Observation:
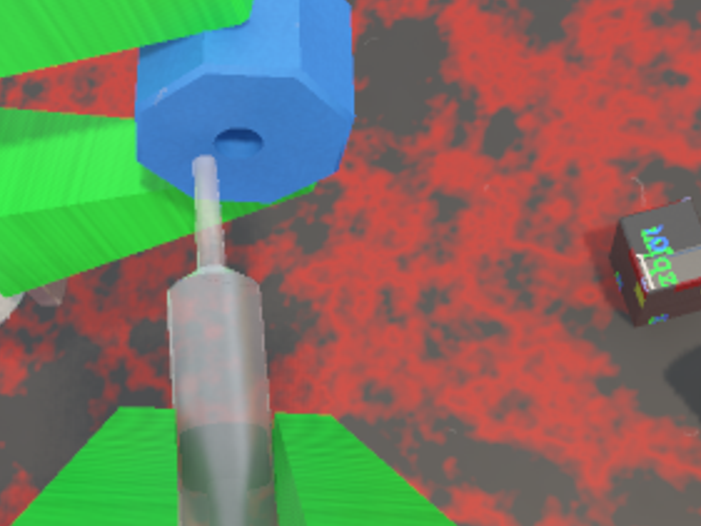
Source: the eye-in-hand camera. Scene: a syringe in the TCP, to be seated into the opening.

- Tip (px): (204, 161)
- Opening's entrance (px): (238, 143)
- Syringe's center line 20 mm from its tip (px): (213, 297)
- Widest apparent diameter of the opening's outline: 49 px
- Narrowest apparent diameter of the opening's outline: 31 px
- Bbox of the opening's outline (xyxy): [213, 127, 263, 158]
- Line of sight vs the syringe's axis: 58 degrees
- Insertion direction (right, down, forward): [0.04, -0.92, 0.39]
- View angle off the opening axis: 53 degrees
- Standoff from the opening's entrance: 0.0020 m
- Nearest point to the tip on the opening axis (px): (238, 155)
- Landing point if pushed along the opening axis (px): (205, 149)

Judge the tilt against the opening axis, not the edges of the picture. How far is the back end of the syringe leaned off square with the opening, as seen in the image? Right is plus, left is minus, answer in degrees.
5°

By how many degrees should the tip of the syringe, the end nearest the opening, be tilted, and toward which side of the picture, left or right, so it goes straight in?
5° to the right

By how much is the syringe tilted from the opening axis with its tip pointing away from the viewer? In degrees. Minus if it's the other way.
-4

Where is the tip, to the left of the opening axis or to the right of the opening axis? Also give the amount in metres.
0.0045 m left
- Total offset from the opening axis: 0.0047 m
